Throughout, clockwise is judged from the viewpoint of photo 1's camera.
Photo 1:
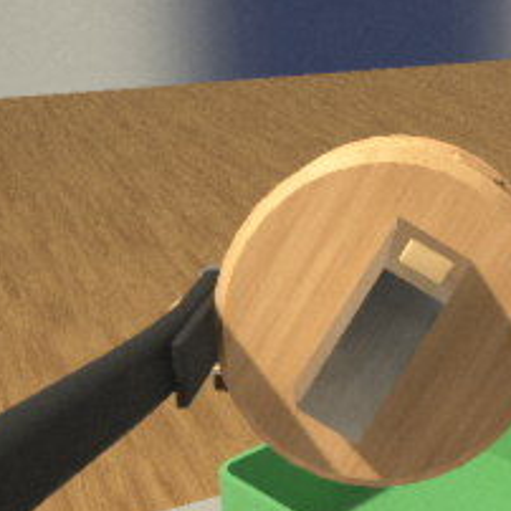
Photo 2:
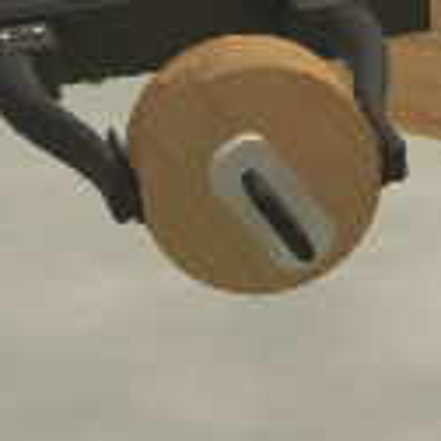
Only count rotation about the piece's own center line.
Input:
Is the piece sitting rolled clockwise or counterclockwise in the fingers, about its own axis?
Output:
Clockwise
